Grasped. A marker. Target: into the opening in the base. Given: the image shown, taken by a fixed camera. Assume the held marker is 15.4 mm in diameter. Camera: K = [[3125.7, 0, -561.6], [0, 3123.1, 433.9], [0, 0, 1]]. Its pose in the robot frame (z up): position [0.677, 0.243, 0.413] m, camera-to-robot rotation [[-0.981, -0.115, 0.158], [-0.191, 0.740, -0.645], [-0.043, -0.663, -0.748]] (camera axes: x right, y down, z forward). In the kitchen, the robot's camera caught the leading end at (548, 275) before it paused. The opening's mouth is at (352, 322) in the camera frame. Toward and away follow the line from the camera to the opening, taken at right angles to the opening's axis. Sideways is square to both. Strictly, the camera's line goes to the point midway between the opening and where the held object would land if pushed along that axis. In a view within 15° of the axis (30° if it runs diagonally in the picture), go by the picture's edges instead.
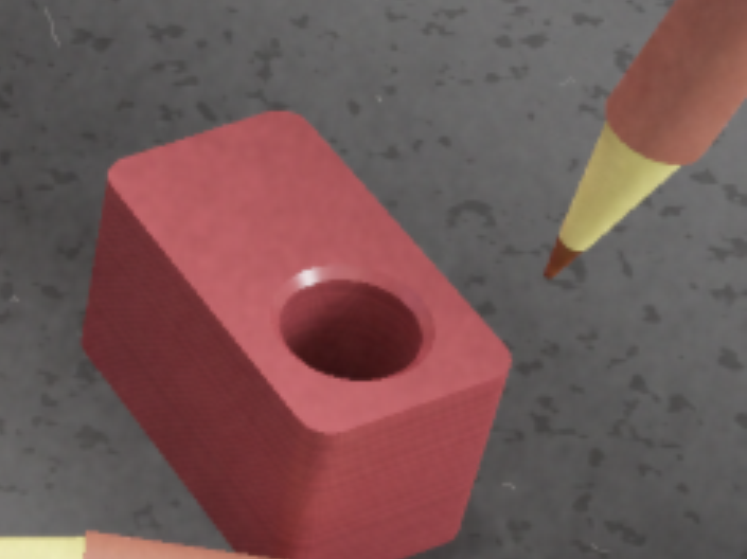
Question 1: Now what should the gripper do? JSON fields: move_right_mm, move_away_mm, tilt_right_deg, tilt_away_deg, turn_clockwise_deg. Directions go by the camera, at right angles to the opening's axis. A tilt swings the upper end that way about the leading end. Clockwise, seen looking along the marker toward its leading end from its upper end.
{"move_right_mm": -26.4, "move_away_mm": 5.3, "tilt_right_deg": -14, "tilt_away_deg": -2, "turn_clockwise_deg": 0}

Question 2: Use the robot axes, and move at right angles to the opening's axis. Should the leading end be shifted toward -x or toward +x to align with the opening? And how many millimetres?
24.7 mm +x

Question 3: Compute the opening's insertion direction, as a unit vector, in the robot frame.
[0.00, 0.00, -1.00]

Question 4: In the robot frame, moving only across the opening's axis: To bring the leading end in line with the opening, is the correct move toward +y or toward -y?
-y

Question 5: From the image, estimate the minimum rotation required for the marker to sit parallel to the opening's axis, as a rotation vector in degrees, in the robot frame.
[1, 14, 0]

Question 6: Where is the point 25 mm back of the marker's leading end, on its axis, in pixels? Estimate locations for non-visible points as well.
(627, 165)

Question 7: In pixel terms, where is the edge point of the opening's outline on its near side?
(337, 370)

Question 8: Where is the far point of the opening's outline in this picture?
(366, 275)

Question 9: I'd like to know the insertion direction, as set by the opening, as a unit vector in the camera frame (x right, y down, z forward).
[0.04, 0.66, 0.75]

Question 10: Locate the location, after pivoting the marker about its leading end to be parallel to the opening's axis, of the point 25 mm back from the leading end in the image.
(586, 155)

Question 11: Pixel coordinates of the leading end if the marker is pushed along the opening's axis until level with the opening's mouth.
(512, 387)

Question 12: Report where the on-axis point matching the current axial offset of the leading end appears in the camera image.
(380, 210)
